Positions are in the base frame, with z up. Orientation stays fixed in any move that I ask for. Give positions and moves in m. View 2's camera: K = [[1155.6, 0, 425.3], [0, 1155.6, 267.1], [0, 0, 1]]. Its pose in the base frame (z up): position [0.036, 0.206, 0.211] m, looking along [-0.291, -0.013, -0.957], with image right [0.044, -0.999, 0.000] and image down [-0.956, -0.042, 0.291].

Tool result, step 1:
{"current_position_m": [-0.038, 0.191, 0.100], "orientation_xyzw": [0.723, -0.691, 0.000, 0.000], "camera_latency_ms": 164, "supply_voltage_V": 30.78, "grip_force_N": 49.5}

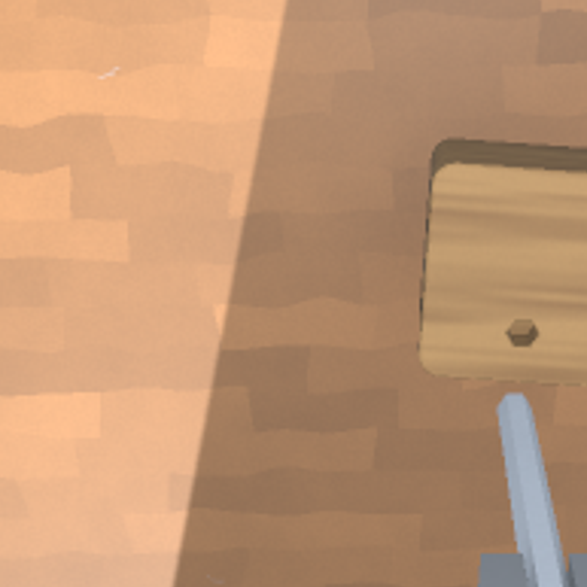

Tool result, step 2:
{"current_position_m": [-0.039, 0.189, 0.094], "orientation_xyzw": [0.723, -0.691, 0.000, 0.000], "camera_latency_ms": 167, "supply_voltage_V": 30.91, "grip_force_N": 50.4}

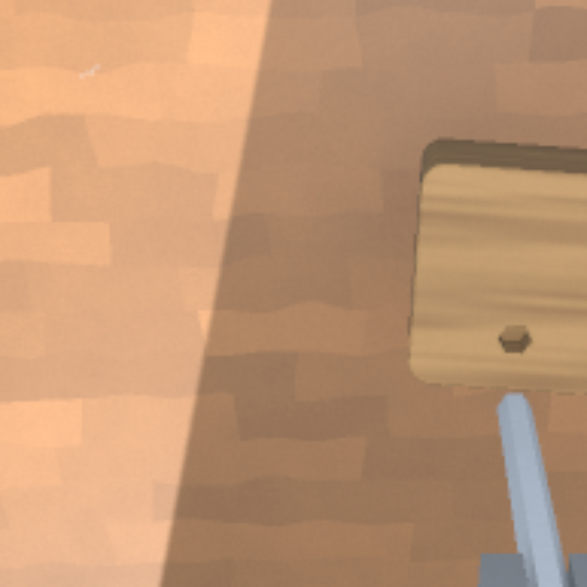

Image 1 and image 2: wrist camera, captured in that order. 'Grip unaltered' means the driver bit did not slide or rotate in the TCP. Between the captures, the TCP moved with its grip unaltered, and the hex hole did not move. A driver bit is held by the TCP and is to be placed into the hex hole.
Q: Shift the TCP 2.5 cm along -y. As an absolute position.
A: [-0.039, 0.164, 0.094]
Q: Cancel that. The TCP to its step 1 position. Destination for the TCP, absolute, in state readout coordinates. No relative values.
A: [-0.038, 0.191, 0.100]
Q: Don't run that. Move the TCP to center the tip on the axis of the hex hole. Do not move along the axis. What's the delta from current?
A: [0.003, -0.002, 0.000]
